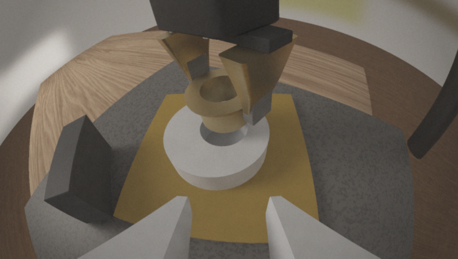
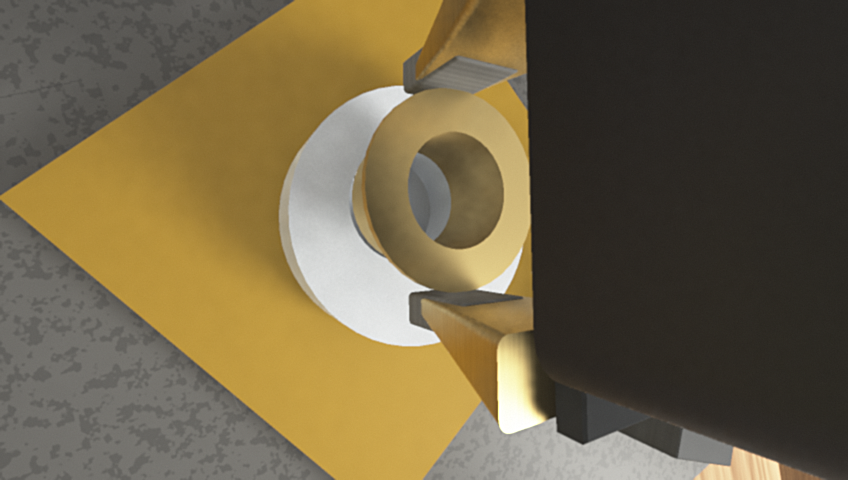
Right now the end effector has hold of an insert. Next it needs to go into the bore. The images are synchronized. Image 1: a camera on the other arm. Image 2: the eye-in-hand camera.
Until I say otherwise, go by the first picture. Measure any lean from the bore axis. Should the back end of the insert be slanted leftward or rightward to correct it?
It should be slanted rightward.
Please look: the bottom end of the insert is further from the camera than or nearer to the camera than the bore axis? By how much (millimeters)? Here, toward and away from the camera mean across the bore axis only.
2.4 mm further
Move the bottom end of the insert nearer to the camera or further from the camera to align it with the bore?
Nearer
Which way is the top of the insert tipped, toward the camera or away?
toward
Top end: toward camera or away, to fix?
away
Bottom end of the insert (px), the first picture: [226, 113]
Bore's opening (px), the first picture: [223, 126]
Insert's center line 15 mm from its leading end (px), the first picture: [223, 99]
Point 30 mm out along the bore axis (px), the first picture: [220, 97]
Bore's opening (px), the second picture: [406, 203]
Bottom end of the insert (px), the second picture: [410, 199]
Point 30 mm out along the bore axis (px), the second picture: [449, 193]
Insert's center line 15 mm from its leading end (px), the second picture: [436, 194]
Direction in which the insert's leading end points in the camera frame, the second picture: [-0.50, 0.02, 0.86]
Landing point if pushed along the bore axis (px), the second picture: [395, 203]
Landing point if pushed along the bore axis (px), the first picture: [227, 124]
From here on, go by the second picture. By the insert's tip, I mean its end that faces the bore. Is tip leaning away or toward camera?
toward
